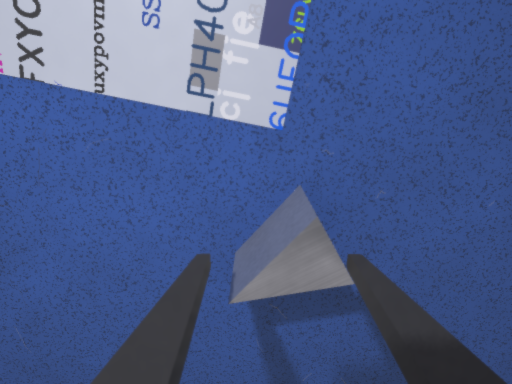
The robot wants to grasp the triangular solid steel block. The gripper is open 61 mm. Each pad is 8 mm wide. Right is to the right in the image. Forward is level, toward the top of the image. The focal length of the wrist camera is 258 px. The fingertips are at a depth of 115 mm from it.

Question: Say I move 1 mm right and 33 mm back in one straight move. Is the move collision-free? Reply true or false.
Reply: false

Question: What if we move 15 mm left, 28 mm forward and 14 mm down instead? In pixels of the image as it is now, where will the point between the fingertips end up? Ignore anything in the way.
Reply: (246, 190)

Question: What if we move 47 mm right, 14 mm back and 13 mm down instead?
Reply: (368, 269)

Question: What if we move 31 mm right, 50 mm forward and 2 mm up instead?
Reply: (364, 147)

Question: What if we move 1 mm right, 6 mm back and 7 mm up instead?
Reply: (282, 282)

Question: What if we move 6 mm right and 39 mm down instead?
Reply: (283, 221)

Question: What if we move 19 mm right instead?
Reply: (321, 259)

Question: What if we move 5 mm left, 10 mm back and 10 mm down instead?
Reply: (266, 266)
